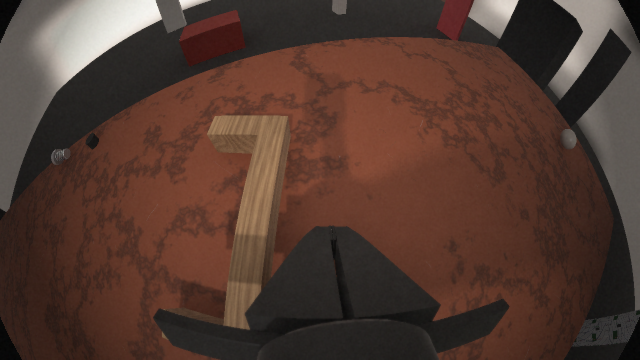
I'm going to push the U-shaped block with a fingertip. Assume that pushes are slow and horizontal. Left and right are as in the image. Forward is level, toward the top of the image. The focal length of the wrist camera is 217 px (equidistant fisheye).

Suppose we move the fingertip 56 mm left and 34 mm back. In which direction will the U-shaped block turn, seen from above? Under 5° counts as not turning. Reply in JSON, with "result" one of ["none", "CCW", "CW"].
{"result": "CW"}

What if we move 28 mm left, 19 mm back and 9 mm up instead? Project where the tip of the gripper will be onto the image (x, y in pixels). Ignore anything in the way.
(282, 263)

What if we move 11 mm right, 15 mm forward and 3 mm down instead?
(346, 214)

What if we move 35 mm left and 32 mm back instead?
(272, 285)
